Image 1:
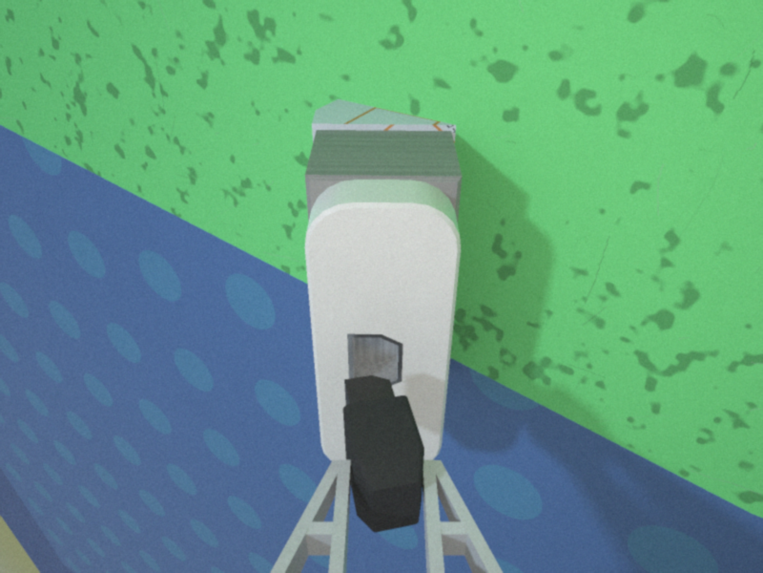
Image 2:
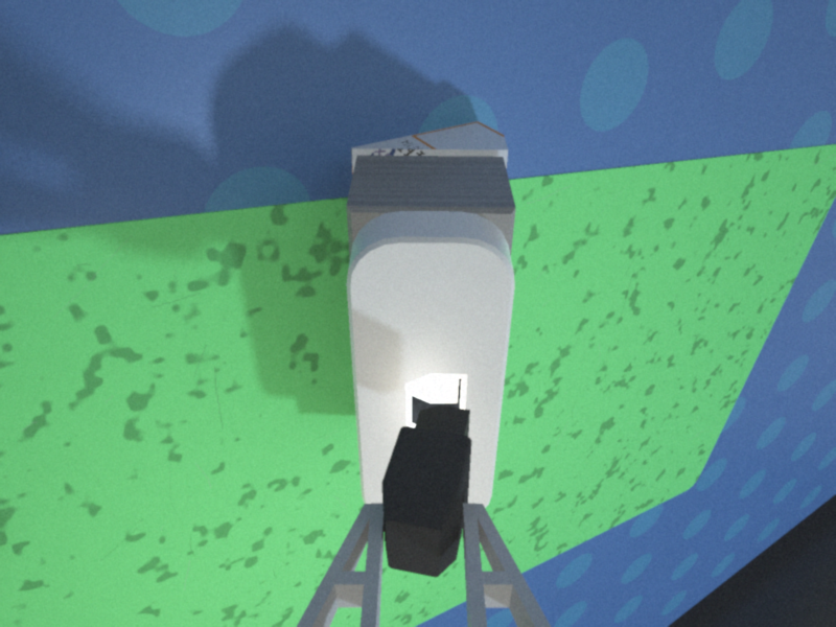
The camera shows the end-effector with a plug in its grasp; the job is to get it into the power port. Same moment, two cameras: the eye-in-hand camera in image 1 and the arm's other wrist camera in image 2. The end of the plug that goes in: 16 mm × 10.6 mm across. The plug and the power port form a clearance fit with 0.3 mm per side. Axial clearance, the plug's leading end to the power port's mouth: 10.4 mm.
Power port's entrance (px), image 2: (435, 405)
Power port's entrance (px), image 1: (375, 362)
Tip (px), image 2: (444, 432)

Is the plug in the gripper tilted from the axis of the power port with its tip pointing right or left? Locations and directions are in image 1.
Left

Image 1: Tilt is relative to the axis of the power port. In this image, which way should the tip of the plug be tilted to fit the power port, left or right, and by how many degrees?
Right, 12 degrees
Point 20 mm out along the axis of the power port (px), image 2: (437, 473)

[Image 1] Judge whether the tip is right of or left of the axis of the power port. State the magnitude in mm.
Left, 1.6 mm

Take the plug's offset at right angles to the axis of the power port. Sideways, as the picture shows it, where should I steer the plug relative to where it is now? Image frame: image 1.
Further right
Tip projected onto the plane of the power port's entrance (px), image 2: (443, 398)
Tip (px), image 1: (367, 399)
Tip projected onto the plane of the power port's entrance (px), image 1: (368, 368)
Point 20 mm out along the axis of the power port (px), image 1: (374, 425)

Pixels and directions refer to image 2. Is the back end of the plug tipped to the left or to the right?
left
